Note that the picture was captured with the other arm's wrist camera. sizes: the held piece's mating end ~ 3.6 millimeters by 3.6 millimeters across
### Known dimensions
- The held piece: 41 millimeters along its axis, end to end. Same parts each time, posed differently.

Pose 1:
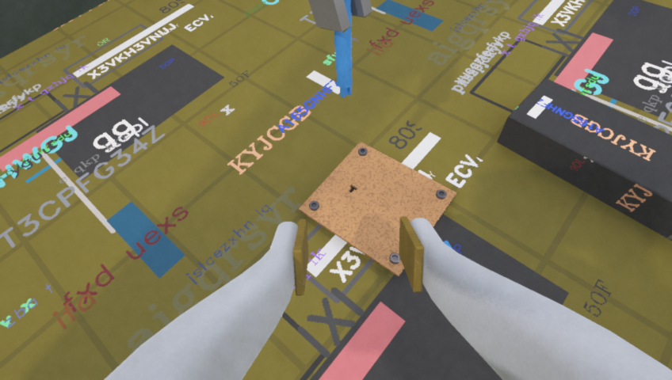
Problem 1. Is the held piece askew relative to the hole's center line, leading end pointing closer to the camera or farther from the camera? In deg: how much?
Closer, 2 degrees
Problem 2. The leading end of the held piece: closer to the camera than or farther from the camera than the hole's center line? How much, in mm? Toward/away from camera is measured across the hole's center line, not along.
Farther, 1 mm
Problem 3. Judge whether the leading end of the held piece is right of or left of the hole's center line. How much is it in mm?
0 mm
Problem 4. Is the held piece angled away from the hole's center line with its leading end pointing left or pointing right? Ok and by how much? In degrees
Left, 2 degrees
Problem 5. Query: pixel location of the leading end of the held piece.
(344, 94)
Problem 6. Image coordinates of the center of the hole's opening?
(352, 189)
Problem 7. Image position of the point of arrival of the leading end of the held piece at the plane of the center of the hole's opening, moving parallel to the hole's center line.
(351, 187)

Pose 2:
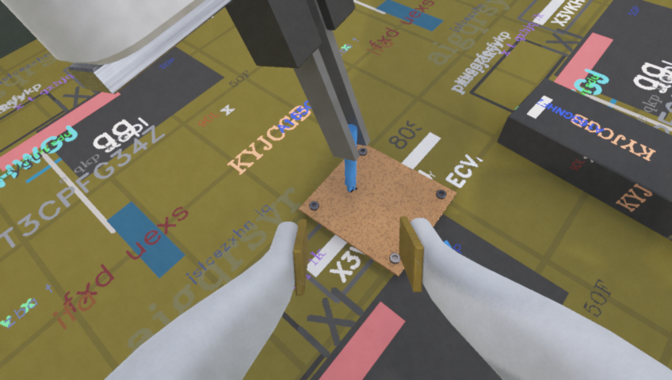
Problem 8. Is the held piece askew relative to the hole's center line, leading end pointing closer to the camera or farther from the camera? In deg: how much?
Closer, 4 degrees
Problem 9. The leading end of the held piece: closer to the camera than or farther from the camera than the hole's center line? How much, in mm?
Closer, 1 mm
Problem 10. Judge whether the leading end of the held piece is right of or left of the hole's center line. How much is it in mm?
Left, 1 mm
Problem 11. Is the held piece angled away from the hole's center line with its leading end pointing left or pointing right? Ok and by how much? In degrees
Left, 3 degrees
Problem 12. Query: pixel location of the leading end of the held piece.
(350, 189)
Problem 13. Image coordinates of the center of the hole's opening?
(352, 189)
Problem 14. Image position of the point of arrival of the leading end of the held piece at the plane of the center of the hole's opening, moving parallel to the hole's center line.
(350, 191)

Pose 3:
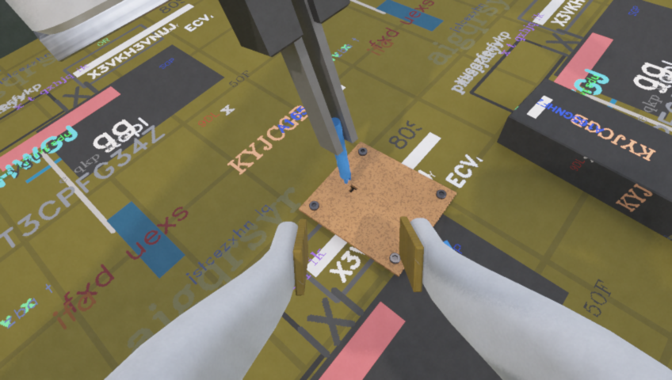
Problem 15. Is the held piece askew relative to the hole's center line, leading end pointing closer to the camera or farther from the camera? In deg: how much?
Closer, 2 degrees
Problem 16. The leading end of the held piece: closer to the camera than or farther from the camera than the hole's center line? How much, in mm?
Farther, 2 mm
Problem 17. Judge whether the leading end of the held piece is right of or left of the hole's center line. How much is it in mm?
Left, 2 mm
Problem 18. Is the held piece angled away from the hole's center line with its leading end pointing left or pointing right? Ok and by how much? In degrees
Right, 4 degrees
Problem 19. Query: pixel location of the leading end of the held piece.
(346, 181)
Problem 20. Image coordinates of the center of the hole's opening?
(352, 189)
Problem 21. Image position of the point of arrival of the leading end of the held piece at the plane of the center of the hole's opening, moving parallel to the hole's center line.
(347, 186)

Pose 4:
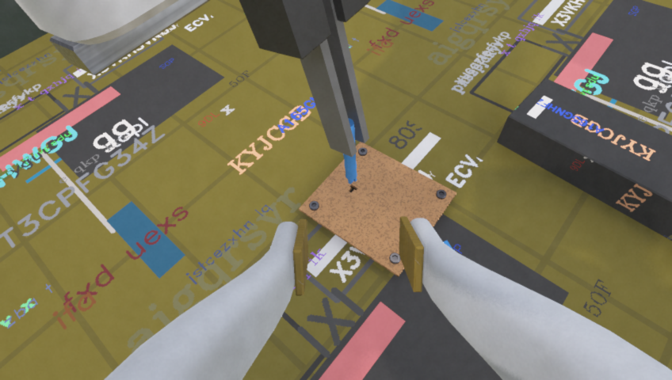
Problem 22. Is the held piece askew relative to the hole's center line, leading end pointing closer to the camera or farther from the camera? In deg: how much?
0 degrees
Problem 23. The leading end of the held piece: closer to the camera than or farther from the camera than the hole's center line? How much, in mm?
0 mm
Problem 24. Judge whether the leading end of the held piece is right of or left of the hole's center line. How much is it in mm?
0 mm
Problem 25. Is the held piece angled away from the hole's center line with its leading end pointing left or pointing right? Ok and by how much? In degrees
0 degrees
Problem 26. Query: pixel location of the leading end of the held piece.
(351, 181)
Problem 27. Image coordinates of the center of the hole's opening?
(352, 189)
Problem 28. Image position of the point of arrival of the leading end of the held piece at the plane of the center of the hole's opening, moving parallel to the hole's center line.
(352, 189)

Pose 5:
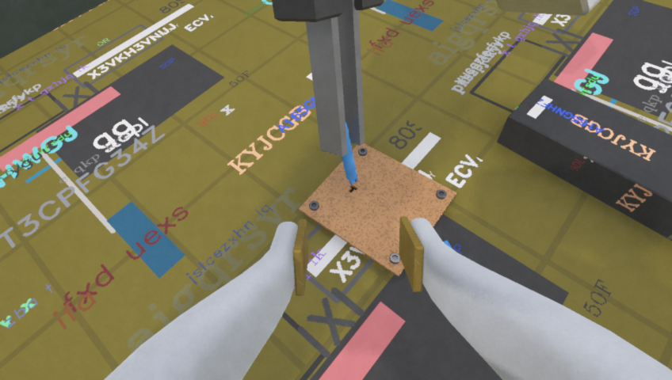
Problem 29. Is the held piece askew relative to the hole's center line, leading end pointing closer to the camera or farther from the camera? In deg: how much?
Closer, 1 degree
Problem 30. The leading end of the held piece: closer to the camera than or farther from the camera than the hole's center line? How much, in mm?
Farther, 1 mm
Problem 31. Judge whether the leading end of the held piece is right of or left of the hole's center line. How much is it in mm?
Right, 1 mm
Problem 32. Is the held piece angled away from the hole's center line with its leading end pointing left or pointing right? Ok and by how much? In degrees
Right, 5 degrees
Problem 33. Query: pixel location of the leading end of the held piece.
(353, 181)
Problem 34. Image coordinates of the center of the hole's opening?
(352, 189)
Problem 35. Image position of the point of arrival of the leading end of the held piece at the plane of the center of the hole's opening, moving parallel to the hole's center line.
(353, 187)
